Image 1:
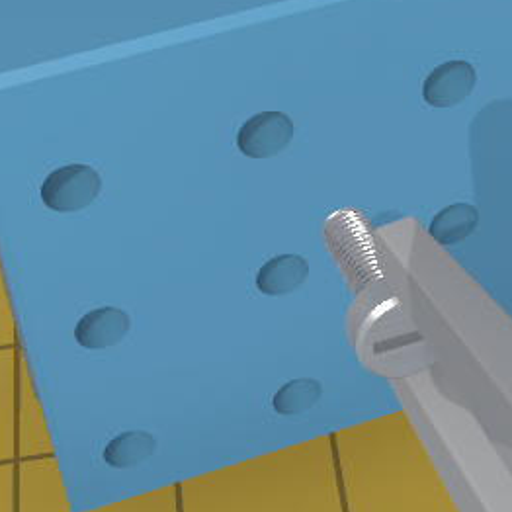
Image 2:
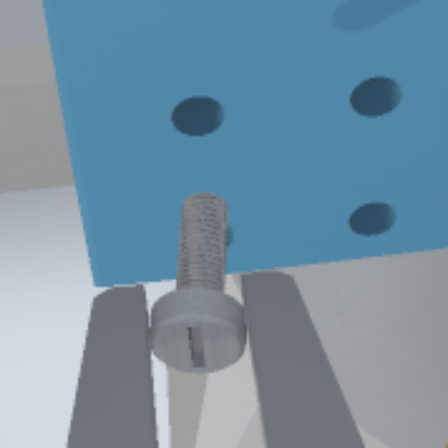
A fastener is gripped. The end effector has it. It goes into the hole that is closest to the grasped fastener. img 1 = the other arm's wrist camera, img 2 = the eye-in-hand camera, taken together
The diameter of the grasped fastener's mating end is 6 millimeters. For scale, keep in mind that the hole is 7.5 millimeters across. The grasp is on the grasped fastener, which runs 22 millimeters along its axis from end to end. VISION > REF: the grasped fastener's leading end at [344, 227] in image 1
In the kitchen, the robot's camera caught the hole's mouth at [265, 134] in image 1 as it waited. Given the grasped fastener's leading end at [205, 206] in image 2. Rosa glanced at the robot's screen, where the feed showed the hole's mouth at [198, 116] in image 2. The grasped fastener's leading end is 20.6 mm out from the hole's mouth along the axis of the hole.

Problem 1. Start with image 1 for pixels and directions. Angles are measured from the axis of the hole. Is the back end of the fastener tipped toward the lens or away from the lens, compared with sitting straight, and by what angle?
Toward the lens, 8°

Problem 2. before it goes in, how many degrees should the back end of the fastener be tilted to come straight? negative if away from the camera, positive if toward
-8°
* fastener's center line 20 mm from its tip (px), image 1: [400, 326]
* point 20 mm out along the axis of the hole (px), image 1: [316, 236]
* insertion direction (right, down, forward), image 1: [-0.35, -0.60, 0.72]
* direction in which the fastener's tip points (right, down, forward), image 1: [-0.33, -0.49, 0.81]
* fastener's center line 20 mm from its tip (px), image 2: [197, 332]
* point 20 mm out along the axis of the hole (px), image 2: [211, 220]
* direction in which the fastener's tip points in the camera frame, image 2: [0.04, -0.68, 0.73]
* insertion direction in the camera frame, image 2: [-0.09, -0.66, 0.74]
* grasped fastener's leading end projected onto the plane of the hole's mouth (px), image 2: [191, 99]
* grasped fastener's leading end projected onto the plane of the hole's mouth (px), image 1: [289, 124]

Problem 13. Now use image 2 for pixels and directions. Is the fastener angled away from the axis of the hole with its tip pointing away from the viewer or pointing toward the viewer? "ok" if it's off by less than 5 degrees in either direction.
ok
